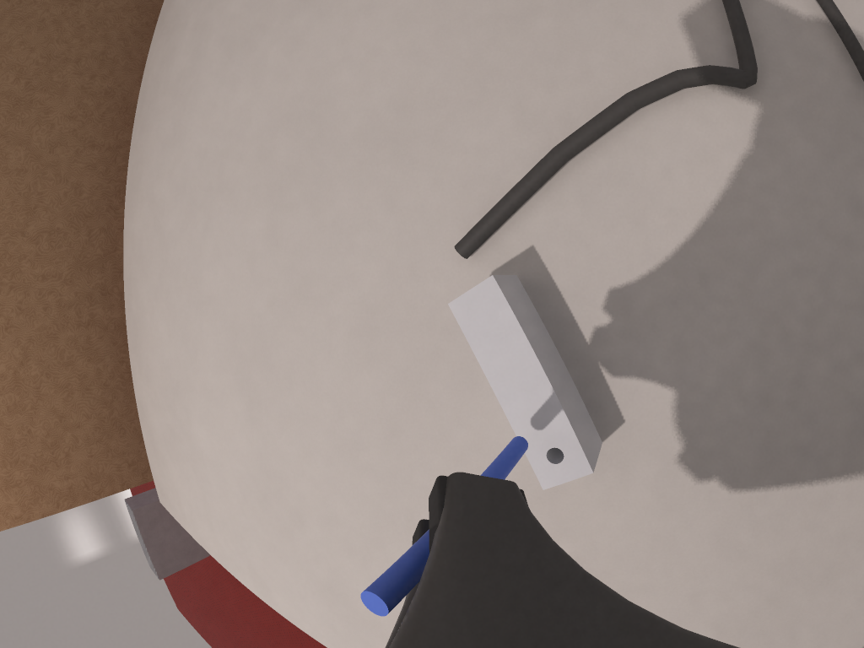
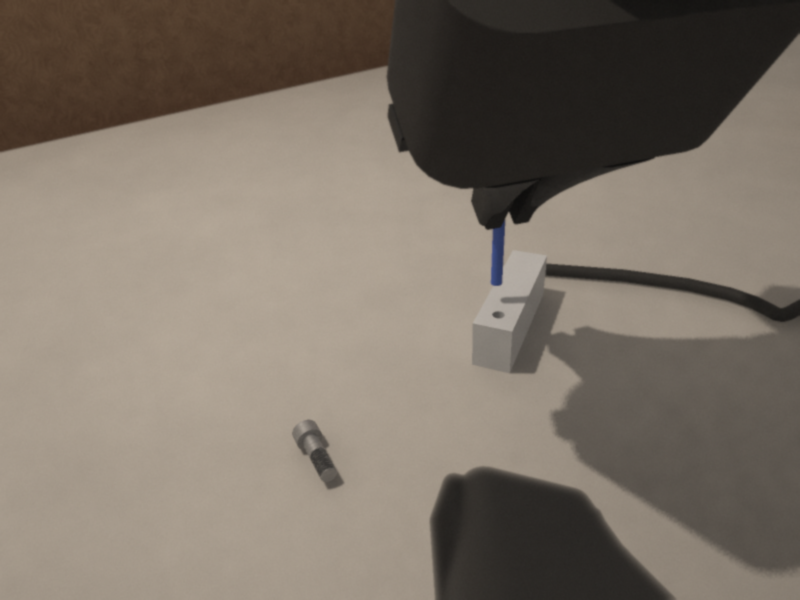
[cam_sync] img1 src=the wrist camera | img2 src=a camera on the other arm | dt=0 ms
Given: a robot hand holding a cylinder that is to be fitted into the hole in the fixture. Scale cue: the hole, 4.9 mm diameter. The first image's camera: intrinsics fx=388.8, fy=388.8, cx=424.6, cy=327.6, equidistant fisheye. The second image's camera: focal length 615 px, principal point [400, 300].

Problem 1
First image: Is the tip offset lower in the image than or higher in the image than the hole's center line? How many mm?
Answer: Higher, 5.6 mm
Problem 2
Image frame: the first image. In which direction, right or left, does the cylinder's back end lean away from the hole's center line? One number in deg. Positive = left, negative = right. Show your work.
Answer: Tip at [519, 444]
50 mm back along its center line: [410, 568]
If it were straight, that would be at [409, 567]
The difference has a component of 1.4 px right
At about 6.19 px/mm, that's 1.4 / 6.19 = 0.2 mm
Its back end leans asin(0.2 / 50) = 0° that way
=> 0
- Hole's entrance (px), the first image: [555, 456]
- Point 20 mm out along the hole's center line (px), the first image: [534, 492]
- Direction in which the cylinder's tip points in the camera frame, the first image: [0.51, -0.12, 0.85]
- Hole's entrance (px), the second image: [498, 314]
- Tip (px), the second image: [496, 282]
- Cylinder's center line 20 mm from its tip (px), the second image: [498, 238]
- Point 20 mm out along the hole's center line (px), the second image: [500, 271]
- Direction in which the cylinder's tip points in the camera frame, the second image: [0.05, 0.82, 0.57]
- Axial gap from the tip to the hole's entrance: 8.6 mm
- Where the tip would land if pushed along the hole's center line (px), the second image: [495, 300]
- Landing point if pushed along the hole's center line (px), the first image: [529, 432]
